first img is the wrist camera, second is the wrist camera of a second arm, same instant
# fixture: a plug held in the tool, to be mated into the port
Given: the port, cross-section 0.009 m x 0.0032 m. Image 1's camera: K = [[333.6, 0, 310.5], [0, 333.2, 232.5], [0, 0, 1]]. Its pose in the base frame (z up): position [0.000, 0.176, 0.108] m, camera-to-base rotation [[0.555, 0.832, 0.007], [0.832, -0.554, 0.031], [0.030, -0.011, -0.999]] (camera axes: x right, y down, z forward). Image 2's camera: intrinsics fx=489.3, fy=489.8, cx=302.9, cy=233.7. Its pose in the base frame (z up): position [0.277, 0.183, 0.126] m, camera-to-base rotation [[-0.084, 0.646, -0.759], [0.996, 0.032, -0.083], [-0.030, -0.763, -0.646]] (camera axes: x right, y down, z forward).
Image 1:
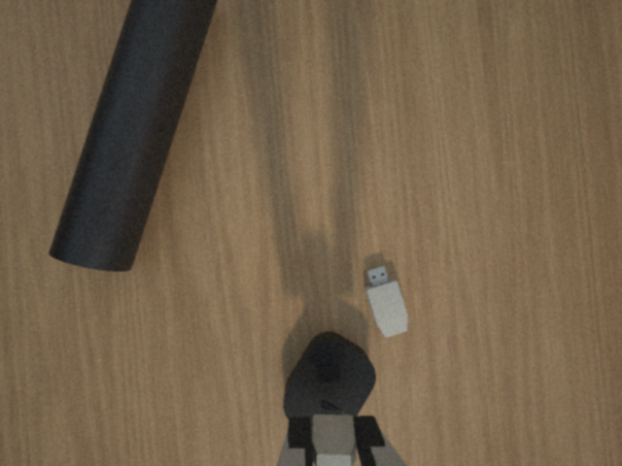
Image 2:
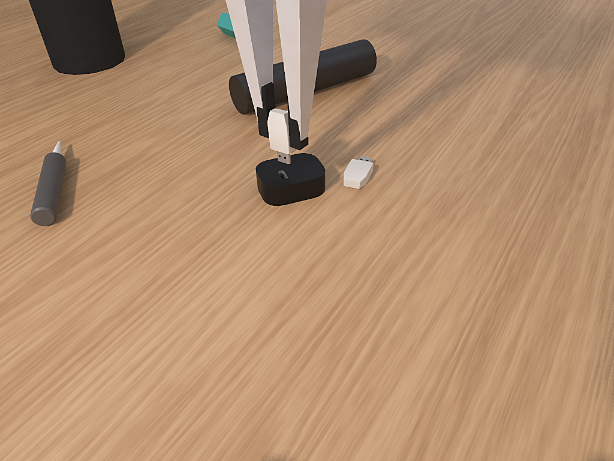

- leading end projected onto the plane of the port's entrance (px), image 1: (330,403)
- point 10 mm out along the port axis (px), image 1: (333,422)
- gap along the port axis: 7 mm
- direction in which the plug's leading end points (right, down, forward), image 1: [0.05, 0.05, 1.00]
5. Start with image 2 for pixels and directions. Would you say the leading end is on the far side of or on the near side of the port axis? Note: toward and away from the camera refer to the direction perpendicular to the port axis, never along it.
far side
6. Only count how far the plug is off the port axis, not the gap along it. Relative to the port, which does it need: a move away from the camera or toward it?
toward
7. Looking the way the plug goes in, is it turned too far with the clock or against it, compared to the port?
Against it
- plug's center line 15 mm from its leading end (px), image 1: (333,436)
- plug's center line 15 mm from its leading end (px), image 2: (281,135)
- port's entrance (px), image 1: (330,408)
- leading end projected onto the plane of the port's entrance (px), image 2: (285,173)
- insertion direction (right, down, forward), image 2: [0.03, 0.76, 0.65]
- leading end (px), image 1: (332,413)
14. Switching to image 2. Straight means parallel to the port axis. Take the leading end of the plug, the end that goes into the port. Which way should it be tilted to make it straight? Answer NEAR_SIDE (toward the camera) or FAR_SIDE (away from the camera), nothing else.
FAR_SIDE
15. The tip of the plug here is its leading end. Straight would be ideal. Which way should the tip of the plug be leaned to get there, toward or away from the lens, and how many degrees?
Away from the lens, 5°
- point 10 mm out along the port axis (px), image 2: (281,158)
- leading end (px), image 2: (284,161)
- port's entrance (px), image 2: (283,174)
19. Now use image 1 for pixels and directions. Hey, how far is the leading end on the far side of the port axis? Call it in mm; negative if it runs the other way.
-2
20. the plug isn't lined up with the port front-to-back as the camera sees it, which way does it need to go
back, away from the camera
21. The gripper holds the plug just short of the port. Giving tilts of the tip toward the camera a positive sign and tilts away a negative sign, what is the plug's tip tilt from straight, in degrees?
-3°
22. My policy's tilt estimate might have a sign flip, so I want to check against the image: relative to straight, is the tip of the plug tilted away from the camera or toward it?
The tip is tilted away from the camera.
